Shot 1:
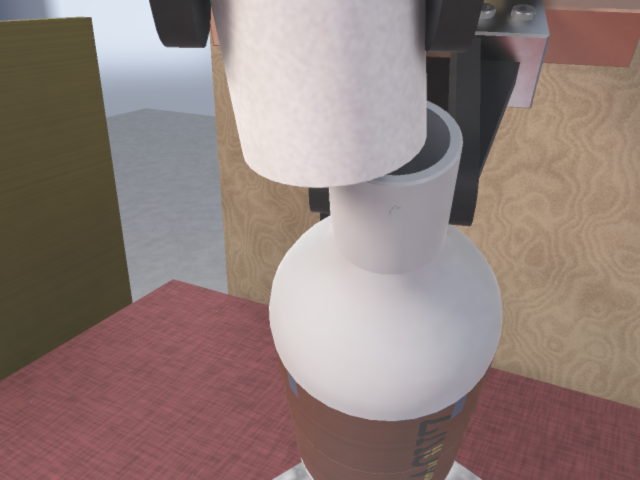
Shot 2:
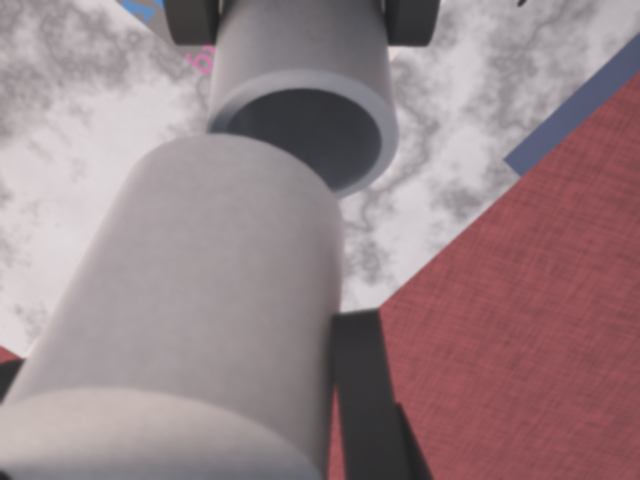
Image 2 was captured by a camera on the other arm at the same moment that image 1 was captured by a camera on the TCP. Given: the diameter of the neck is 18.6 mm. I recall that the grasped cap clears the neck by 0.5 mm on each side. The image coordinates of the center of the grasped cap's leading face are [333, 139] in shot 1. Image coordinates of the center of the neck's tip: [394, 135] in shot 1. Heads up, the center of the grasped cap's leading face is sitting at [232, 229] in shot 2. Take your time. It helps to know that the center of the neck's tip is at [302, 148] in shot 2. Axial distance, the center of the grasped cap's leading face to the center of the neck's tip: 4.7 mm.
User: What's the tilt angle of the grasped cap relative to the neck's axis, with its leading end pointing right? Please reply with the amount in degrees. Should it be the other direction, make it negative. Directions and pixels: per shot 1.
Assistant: +4
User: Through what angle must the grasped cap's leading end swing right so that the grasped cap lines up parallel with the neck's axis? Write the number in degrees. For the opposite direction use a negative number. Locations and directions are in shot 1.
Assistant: -4
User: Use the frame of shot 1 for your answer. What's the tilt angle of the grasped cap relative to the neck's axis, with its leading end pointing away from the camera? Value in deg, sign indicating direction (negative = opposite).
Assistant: -14
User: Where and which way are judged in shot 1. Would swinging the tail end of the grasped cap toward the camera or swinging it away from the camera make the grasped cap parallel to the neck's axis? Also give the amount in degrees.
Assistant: 14 deg toward
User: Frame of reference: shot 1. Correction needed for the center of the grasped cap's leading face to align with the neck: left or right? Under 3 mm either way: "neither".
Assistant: Right
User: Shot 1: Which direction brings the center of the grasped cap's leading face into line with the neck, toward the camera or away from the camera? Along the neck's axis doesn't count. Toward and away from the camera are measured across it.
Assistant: Away
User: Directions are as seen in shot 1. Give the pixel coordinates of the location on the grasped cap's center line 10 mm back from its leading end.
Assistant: [325, 62]
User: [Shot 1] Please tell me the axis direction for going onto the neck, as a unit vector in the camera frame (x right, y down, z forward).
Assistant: [0.05, 0.62, 0.78]
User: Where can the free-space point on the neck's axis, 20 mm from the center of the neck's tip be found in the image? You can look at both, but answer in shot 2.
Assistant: [303, 340]
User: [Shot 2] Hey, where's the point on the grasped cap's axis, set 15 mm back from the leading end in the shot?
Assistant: [198, 348]
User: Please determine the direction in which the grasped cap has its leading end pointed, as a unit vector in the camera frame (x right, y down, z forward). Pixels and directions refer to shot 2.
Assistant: [0.08, -0.67, 0.74]
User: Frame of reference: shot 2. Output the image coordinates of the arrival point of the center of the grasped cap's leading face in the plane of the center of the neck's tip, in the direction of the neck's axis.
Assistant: [235, 193]
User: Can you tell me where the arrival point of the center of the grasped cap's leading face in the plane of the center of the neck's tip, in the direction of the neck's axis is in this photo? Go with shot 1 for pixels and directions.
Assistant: [334, 166]
